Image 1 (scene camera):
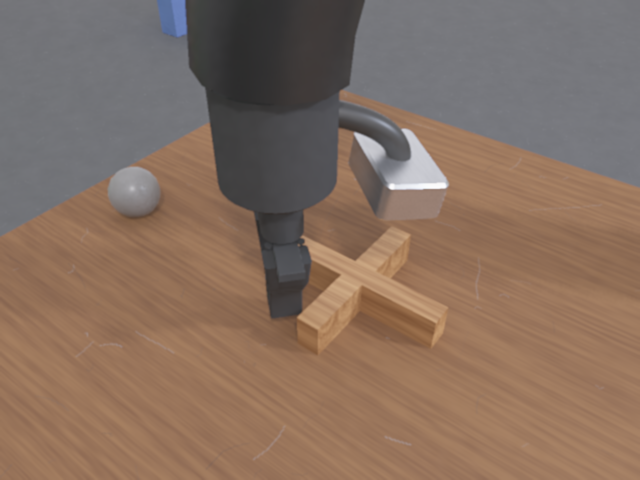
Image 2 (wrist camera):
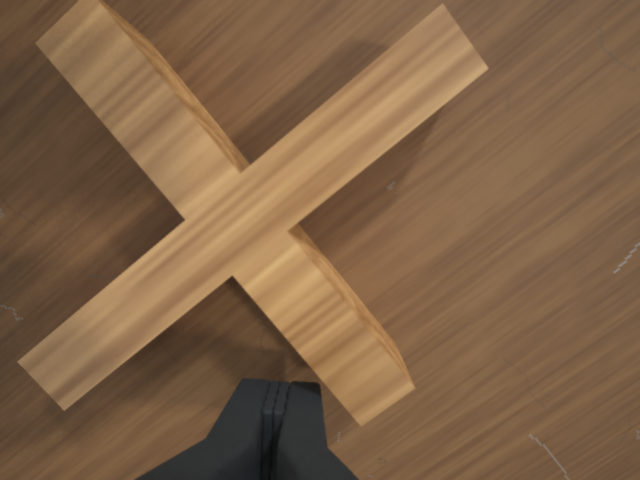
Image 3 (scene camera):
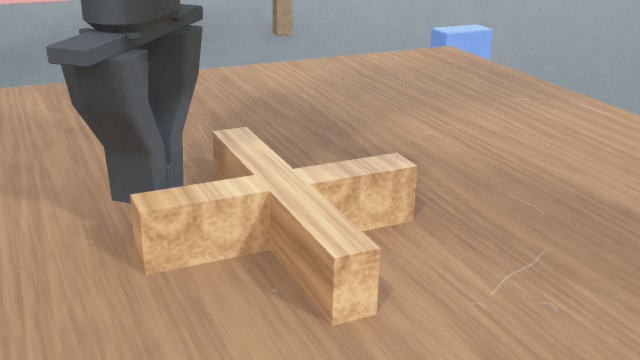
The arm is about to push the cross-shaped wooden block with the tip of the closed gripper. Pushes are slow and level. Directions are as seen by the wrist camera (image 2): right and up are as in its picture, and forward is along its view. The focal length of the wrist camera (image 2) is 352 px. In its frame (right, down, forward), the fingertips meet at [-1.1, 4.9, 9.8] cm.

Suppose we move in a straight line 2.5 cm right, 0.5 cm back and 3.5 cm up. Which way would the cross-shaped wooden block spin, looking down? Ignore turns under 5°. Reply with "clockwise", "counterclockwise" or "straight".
counterclockwise

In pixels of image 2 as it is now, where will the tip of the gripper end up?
[370, 293]

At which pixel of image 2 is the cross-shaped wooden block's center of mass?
[248, 220]
